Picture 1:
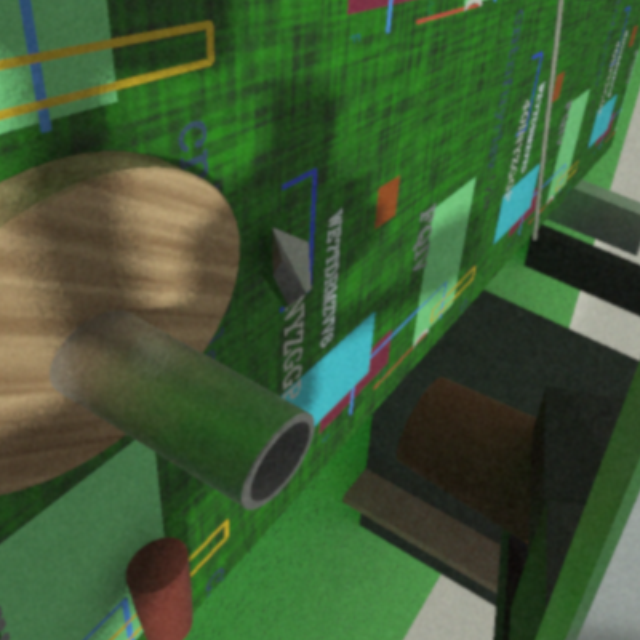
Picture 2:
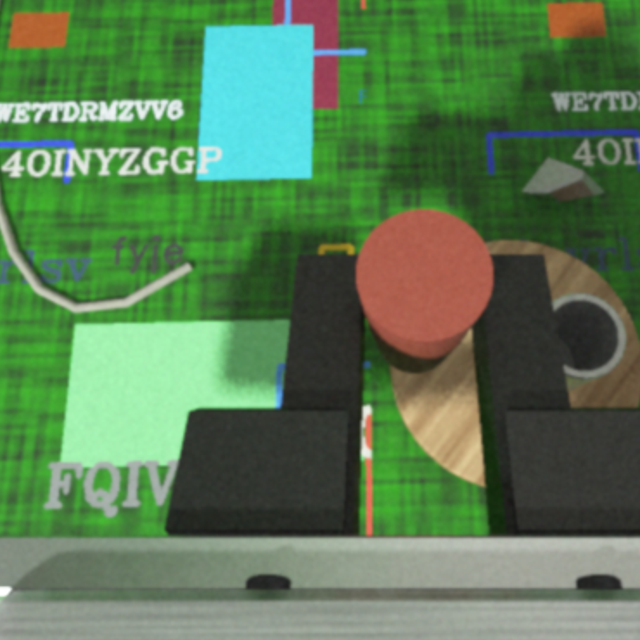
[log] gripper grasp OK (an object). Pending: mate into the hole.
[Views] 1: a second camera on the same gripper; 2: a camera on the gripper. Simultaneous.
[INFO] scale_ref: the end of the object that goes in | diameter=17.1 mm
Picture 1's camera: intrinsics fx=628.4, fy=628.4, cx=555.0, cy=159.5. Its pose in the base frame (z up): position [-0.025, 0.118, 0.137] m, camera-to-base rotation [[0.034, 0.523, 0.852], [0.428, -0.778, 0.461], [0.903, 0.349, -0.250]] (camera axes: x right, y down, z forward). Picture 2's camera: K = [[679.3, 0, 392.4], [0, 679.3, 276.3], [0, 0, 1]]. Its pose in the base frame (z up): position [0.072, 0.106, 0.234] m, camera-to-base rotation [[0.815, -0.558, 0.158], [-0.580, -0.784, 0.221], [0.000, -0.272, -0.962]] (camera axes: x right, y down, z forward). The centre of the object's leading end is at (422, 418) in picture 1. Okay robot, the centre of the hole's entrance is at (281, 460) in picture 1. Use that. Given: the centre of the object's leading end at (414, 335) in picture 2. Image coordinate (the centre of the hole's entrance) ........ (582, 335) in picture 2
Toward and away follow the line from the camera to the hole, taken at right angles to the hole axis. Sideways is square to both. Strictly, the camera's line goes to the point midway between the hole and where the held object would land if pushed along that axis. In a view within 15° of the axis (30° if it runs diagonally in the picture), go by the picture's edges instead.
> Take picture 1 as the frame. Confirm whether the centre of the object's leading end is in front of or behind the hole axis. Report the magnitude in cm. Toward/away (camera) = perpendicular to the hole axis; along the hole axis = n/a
3.9 cm in front

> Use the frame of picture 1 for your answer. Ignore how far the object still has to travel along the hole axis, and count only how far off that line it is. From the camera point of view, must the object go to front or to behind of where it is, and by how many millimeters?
To behind, 39 mm

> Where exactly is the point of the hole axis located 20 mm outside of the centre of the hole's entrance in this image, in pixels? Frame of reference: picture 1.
(355, 504)

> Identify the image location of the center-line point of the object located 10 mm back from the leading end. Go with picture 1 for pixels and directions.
(473, 445)

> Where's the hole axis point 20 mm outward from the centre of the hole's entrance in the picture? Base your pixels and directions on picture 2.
(607, 317)

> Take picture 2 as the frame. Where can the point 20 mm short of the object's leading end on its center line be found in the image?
(418, 312)

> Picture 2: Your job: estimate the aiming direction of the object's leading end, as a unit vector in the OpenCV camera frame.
[0.00, 0.27, 0.96]

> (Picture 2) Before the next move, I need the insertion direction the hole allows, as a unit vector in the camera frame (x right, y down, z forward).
[0.00, 0.27, 0.96]

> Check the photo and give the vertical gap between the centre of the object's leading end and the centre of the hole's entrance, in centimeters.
3.5

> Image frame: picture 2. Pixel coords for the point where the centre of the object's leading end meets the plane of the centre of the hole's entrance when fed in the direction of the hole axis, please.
(410, 362)

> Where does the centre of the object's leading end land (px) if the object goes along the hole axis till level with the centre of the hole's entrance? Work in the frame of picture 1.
(262, 333)
